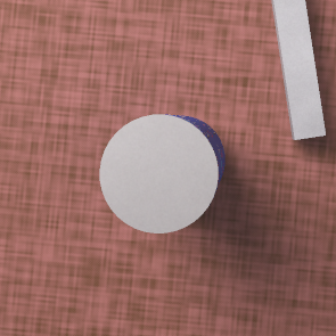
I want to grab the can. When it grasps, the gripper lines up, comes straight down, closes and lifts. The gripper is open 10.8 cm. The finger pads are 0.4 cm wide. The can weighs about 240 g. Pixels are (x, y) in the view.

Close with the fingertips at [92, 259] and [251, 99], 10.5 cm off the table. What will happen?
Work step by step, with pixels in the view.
Way in: clear.
The fingers overlap it by 2.9 cm from their tips.
Width at the pads: 5.2 cm
Once gripped, the pads press on it about 5° from head-on.
Weight: about 240 g
Center of mass: [171, 165], 0.6 cm horizontally from the middle of where it's gripped
The pads can hold that.
Answer: It's held firmly, and lifts cleanly.
